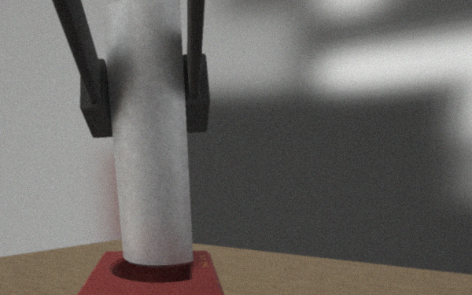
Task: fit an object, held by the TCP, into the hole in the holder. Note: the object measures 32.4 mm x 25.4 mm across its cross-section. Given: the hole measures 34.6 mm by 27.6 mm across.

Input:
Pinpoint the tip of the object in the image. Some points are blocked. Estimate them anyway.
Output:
(167, 254)
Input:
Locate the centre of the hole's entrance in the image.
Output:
(161, 265)
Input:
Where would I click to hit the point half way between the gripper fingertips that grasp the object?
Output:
(149, 112)
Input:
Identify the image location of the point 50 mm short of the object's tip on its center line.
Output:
(158, 117)
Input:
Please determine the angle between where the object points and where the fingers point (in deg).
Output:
60.4°
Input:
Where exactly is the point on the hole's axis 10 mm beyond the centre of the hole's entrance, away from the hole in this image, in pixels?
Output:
(161, 237)
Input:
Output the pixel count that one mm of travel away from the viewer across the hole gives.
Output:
0.8
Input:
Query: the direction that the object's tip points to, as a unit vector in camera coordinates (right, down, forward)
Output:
[0.05, 0.98, 0.21]
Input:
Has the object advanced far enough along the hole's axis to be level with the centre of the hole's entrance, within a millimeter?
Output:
Yes
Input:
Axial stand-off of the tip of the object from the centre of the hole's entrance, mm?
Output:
1.0 mm
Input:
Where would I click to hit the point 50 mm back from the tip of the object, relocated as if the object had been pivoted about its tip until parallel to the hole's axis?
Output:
(165, 116)
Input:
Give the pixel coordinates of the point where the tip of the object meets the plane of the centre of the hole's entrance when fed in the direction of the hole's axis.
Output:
(167, 257)
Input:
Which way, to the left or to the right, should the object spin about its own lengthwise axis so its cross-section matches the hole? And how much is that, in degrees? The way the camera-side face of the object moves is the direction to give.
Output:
0.0°
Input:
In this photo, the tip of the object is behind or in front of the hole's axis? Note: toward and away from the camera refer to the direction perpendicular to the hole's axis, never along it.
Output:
Behind
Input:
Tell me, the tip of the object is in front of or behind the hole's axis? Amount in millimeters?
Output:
Behind, 10.7 mm
